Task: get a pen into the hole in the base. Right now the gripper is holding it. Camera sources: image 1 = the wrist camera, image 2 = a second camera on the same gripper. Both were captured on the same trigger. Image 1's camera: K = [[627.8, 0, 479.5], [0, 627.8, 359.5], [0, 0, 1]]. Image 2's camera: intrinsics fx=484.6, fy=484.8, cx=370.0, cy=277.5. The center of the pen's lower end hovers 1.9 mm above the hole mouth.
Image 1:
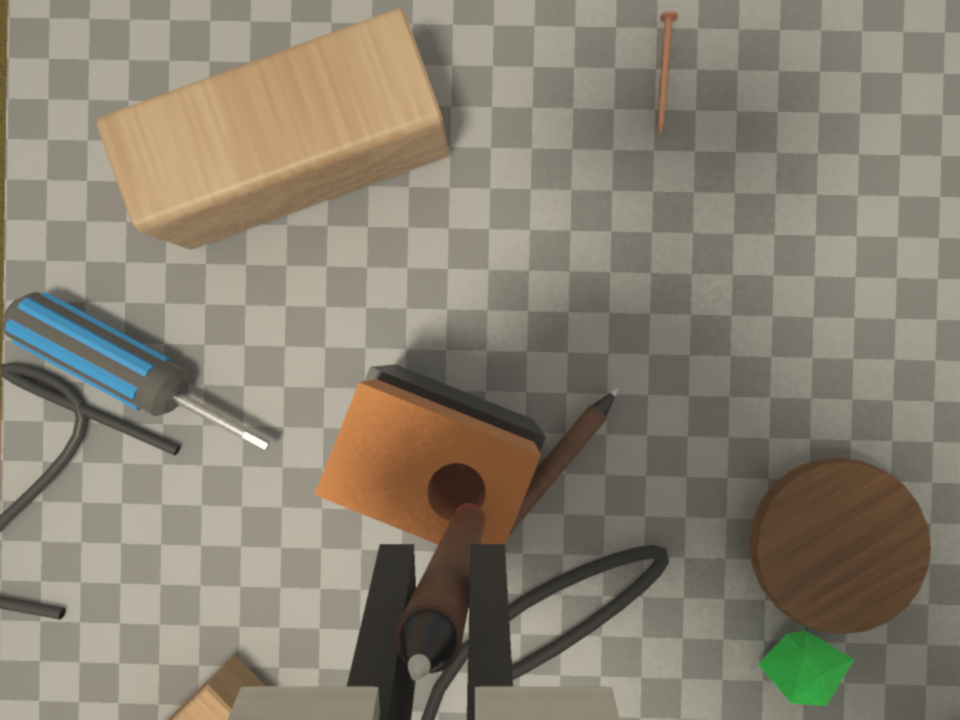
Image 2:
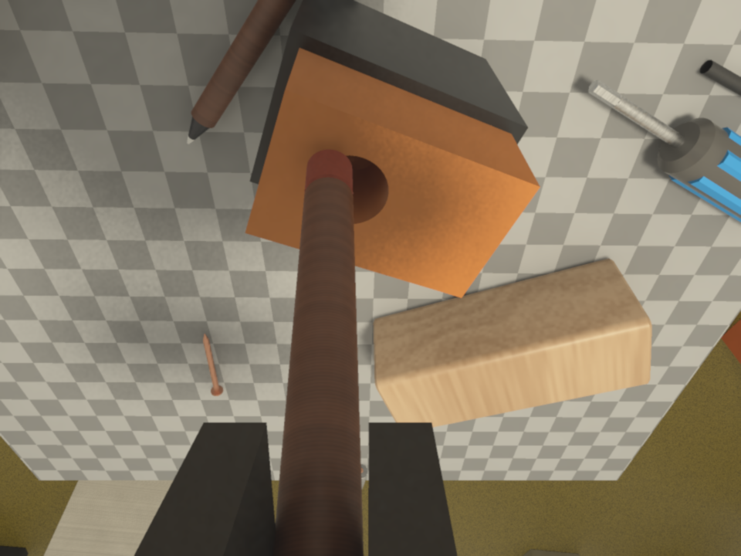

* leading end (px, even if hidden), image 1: (469, 518)
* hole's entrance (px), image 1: (456, 492)
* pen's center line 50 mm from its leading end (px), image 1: (454, 563)
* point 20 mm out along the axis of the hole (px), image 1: (452, 510)
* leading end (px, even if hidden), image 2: (329, 166)
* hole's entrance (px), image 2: (349, 191)
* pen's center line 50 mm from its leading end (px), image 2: (323, 395)
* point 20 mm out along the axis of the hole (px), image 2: (347, 250)
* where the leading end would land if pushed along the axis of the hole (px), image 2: (330, 161)
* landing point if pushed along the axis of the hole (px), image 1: (469, 516)
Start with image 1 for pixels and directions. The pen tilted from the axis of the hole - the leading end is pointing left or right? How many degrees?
right, 2°
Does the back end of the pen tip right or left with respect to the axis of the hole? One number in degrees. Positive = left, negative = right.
2
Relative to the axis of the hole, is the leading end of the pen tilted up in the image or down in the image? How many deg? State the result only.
down, 5°
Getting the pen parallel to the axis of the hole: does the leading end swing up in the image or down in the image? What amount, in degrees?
up, 5°
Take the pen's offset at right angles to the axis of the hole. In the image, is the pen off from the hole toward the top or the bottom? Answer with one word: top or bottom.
bottom
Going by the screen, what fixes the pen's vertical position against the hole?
Bring it higher
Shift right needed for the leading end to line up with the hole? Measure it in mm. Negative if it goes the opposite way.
-4
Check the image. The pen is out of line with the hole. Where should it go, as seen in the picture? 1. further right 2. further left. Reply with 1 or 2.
2
